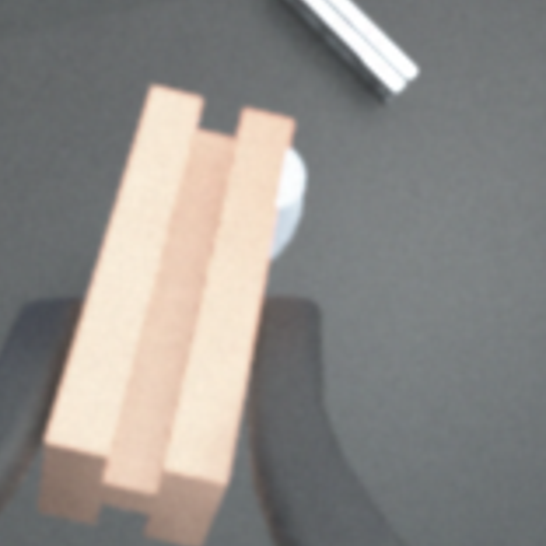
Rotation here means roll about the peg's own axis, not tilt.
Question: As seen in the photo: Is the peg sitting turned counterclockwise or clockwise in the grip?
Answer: Clockwise

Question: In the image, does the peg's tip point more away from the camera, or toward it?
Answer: Away
